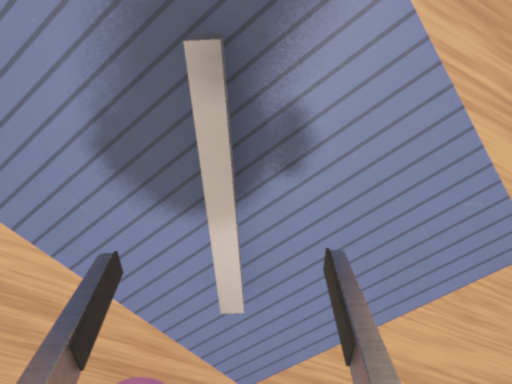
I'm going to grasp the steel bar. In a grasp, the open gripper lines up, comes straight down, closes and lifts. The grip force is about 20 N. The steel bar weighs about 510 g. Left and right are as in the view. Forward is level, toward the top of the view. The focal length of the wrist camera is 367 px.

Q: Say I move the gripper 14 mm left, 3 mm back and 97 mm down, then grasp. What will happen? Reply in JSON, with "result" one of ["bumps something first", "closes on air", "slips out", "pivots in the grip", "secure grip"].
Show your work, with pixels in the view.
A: Open fingertips: (149, 144) and (268, 143)
Their height above the table: 23 mm
Way in: clear.
Between the pads: nothing. They close 5 mm short of it.
Answer: {"result": "closes on air"}

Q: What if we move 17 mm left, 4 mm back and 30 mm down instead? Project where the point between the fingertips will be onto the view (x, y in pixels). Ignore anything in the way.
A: (185, 217)

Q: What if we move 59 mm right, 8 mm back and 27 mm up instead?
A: (432, 346)

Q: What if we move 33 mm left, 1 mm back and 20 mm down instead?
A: (136, 226)

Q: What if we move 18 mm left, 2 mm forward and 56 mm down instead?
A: (190, 170)

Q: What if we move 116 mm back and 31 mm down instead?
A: (236, 375)

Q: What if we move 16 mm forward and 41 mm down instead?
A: (227, 158)

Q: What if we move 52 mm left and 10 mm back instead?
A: (69, 283)
